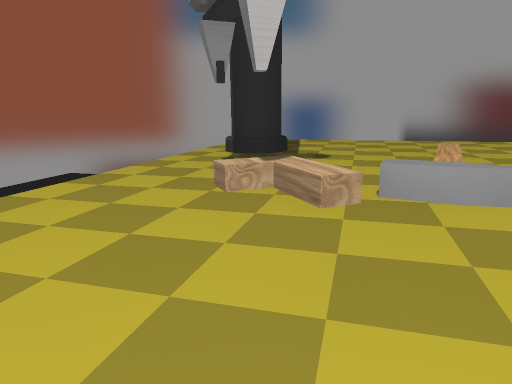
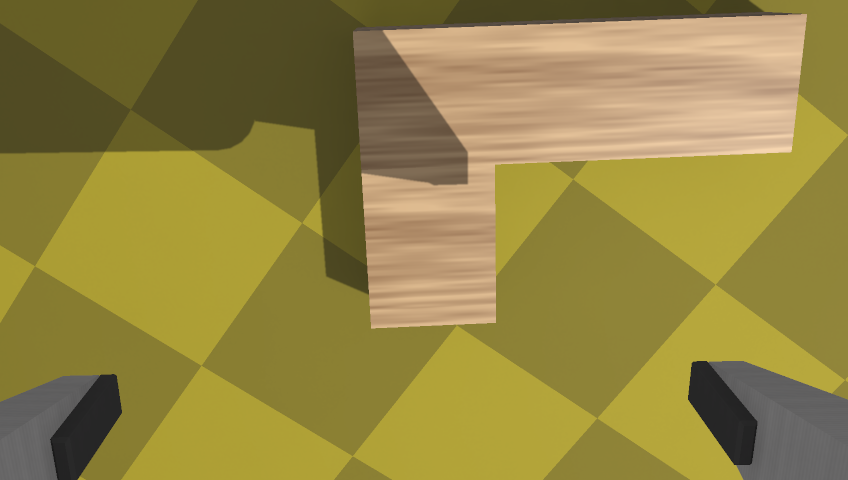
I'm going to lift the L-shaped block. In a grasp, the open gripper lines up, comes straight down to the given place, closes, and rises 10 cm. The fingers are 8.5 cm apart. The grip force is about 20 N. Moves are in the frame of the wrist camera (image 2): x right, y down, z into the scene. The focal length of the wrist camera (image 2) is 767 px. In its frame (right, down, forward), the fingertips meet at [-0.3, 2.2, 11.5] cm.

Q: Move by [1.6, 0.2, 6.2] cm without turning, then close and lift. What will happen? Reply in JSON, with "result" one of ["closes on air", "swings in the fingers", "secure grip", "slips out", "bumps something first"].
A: {"result": "closes on air"}

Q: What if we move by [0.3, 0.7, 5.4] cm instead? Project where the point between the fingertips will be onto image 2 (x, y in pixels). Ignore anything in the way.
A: [427, 371]

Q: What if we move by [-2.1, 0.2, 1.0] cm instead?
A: [277, 384]

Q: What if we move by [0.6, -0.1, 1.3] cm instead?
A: [444, 363]

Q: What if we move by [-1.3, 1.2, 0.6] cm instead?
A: [323, 458]

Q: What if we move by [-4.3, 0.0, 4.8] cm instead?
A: [208, 343]

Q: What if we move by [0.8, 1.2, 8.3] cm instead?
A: [444, 372]
